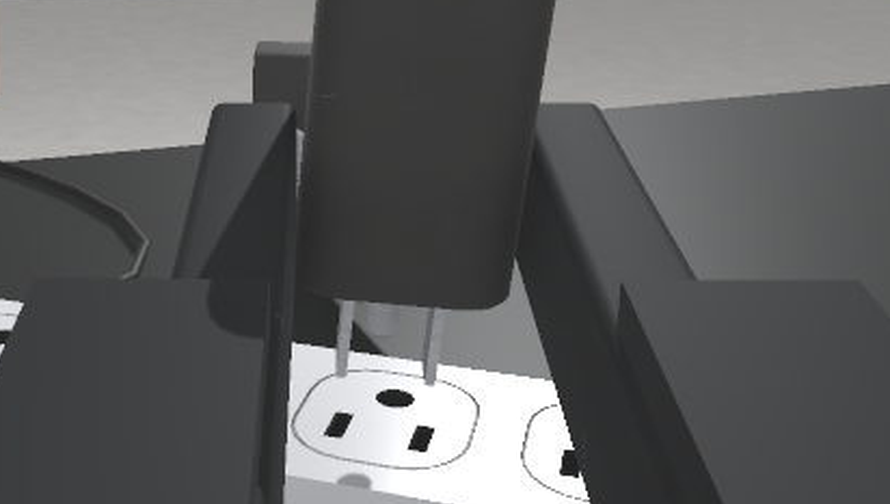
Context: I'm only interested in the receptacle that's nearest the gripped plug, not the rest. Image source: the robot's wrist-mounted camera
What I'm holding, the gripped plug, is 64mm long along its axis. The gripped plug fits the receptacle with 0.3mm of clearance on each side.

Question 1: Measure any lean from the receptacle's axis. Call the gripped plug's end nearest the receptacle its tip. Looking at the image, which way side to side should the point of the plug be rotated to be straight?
Right

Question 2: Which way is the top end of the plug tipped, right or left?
It's tipped right.

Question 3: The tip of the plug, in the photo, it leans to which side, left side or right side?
left

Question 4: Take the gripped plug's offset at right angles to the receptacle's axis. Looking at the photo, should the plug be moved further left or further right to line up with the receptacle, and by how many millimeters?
Further right, 1 mm

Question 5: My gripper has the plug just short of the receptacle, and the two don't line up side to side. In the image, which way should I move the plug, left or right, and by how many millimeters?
Right, 1 mm

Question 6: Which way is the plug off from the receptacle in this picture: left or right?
left

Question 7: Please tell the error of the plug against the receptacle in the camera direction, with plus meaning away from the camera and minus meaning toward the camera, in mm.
-4 mm

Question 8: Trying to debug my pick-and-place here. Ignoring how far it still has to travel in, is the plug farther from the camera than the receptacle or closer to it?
Closer

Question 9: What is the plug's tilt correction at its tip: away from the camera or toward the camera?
The tip needs 6° toward the camera.

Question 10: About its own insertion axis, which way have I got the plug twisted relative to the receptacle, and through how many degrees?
Counterclockwise, through 15 degrees.

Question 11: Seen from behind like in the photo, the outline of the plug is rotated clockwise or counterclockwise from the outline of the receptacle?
counterclockwise
